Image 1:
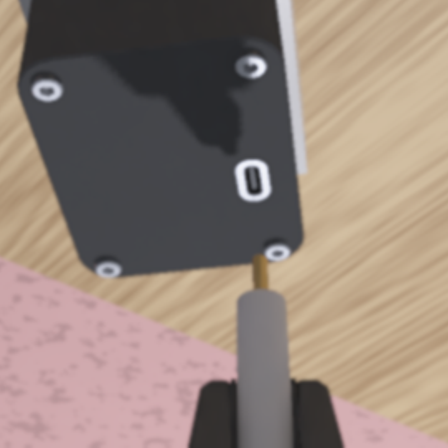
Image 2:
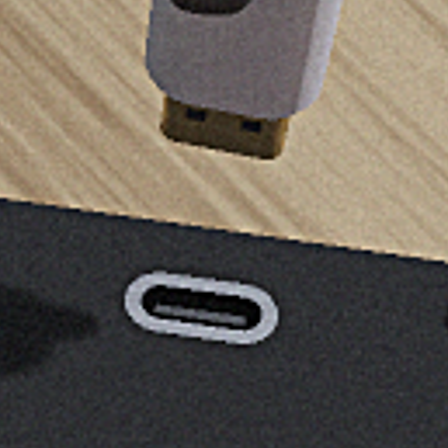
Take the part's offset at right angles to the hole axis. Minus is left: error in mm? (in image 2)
-0.7 mm
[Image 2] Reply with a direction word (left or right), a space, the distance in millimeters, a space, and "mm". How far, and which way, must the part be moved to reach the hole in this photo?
right 0.7 mm
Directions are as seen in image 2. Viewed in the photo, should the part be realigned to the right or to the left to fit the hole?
Right
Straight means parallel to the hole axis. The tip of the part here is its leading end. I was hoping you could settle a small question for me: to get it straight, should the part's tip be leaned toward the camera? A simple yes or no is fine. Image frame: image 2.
Yes
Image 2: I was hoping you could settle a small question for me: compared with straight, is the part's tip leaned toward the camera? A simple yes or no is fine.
No
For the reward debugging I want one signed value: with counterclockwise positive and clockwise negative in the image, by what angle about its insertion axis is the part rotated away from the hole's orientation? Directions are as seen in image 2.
-4°
